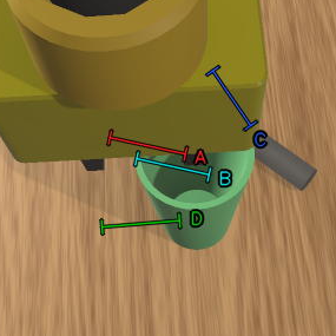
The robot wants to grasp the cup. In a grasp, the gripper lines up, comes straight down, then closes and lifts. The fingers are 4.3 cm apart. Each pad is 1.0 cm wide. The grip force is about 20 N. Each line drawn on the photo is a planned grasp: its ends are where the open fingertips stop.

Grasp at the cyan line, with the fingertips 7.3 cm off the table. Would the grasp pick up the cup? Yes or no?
Yes
